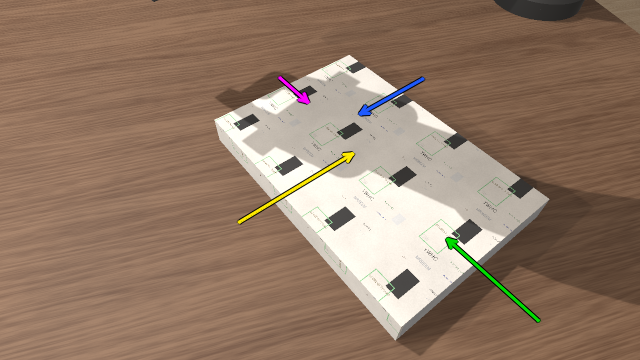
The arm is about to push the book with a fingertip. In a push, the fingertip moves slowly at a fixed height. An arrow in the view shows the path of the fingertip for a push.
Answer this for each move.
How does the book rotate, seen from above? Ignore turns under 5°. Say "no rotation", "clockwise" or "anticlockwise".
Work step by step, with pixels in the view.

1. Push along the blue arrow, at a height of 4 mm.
Center of mass: [367, 166]
Path: [422, 78] to [360, 113]
Looking along the push, its line passes 47 mm right of the center of mass.
Pushing on the right turns it counterclockwise.
Answer: anticlockwise
